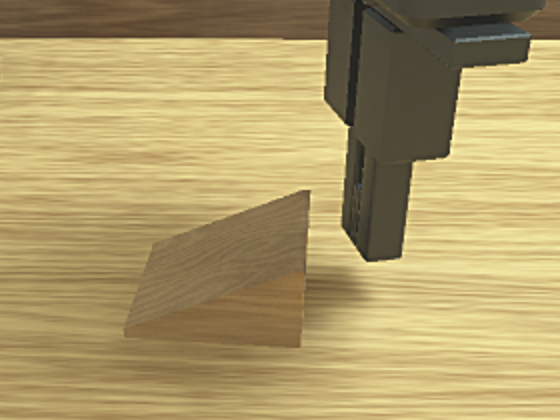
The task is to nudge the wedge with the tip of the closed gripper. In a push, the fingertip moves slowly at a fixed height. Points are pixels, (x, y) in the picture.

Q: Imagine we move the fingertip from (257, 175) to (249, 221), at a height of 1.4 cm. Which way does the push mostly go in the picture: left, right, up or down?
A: down

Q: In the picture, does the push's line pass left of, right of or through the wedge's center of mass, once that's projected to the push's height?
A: Through it

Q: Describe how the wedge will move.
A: It slides along with almost no turn.
